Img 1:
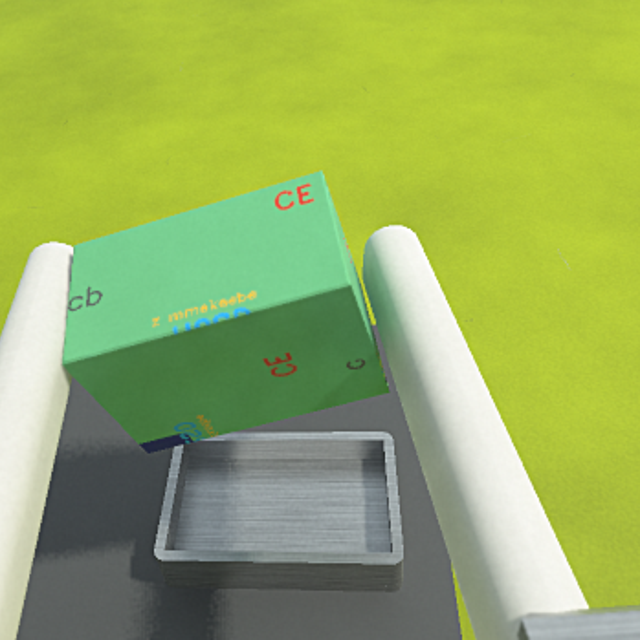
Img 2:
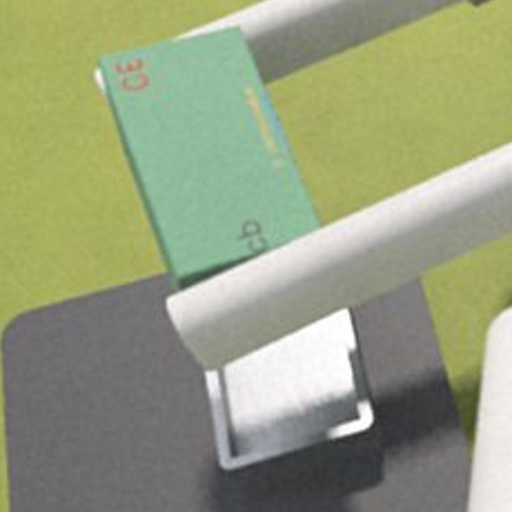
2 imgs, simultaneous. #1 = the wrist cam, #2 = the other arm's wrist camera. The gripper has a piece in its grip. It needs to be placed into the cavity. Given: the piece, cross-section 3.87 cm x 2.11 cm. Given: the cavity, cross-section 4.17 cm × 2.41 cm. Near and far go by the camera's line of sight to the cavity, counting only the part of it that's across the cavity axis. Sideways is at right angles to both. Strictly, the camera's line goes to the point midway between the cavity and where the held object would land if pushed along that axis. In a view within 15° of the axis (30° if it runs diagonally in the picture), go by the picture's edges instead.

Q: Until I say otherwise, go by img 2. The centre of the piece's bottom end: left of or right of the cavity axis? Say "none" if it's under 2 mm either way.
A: none
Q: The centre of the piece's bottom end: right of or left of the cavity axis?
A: right
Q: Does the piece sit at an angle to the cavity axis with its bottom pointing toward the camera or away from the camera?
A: away
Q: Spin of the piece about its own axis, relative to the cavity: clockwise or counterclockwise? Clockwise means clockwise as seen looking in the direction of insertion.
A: counterclockwise
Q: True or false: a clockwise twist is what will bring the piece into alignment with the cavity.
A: True
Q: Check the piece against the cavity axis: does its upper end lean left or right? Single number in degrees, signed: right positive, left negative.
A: 8
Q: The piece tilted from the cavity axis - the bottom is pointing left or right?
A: left
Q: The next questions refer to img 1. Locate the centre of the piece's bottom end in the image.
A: (259, 365)
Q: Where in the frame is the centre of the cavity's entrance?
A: (279, 492)
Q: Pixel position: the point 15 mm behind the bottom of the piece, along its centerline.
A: (228, 314)
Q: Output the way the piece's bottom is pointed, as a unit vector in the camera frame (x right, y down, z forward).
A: [0.30, 0.65, 0.70]
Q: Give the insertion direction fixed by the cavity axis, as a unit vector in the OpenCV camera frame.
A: [0.11, 0.80, 0.59]
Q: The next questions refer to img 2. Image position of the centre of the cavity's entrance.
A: (278, 345)
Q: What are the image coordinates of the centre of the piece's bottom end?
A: (224, 231)
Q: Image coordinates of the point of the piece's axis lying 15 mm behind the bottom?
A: (217, 187)
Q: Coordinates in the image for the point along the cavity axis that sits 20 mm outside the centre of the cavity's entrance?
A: (247, 290)
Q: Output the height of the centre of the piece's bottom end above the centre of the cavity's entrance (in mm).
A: 38.0
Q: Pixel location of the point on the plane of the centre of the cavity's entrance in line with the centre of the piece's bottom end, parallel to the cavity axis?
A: (285, 343)
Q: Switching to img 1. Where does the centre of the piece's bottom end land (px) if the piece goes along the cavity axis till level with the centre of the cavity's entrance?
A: (279, 498)
